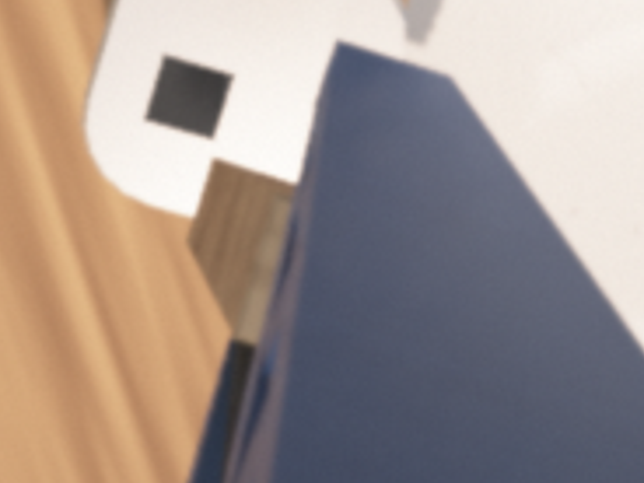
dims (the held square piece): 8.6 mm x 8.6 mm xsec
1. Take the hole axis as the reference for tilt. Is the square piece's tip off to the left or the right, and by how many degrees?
The left, 4°
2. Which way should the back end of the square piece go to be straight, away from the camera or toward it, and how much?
Away from the camera, 27 degrees.
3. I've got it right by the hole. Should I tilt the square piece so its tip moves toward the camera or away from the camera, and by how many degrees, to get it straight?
Tip toward the camera, 27°
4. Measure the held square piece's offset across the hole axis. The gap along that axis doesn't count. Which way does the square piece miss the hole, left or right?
right
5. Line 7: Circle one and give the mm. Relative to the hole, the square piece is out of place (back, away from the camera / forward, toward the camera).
Forward, toward the camera, 1.4 mm
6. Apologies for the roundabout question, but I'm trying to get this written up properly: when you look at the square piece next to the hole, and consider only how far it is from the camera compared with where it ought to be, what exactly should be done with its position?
Move it farther from the camera
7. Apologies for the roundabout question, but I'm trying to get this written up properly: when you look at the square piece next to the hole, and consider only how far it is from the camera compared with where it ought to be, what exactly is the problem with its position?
It's too close to the camera
